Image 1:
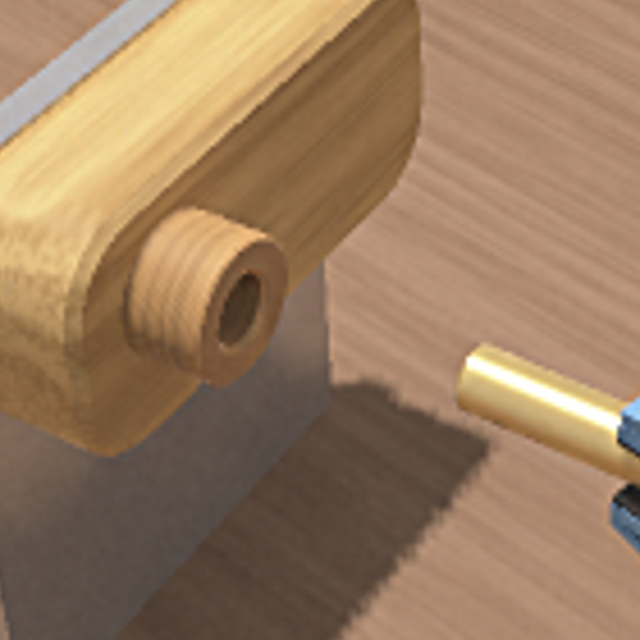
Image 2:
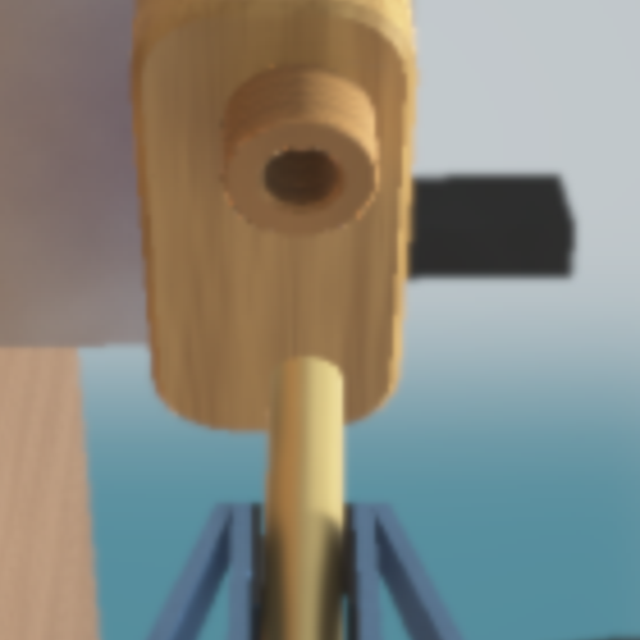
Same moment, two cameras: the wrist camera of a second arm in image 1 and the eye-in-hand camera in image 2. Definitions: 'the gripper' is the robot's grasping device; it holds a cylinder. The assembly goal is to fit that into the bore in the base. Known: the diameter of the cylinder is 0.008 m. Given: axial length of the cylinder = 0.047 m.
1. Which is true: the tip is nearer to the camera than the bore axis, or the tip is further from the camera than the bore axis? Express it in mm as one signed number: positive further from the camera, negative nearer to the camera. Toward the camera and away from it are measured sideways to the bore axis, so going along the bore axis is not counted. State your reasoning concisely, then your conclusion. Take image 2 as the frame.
Image 2: tip at (306, 378), bore at (300, 181)
Image 1: tip at (469, 375), bore at (244, 312)
Let g be the gap along the axis, d the offset away from image 2's camera, and s the offset to the right in image 2
s ≈ -0.2 mm
In image 2 it looks 21.6 mm out along the axis: 0.66 g + 0.75 d = 21.6
In image 1 it looks -2.9 mm across the axis (down is positive): -0.75 d - 0.66 s = -2.9
Solving: g = 28.1 mm, d = 4.0 mm
Final answer: +4.0

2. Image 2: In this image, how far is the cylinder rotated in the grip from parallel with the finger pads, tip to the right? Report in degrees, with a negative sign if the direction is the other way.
+1

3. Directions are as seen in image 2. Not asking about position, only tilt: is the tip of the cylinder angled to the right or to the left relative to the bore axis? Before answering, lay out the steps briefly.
Tip at (306, 378)
30 mm back along its center line: (302, 606)
If it were straight, that would be at (314, 606)
The difference has a component of 12.2 px to the left
At about 10.27 px/mm, that's 12.2 / 10.27 = 1.2 mm
Its tail end leans asin(1.2 / 30) = 2° that way, so its tip points to the right
Final answer: Right
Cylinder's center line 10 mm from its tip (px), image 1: (547, 408)
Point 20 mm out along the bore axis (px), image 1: (390, 370)
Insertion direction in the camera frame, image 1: [-0.85, -0.36, 0.38]
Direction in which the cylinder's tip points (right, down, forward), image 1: [-0.86, -0.38, 0.35]
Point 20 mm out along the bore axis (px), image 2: (305, 300)
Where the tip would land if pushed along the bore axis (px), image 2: (299, 205)
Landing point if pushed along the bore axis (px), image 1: (263, 293)

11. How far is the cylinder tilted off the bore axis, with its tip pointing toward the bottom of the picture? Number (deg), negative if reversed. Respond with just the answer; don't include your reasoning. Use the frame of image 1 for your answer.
-1
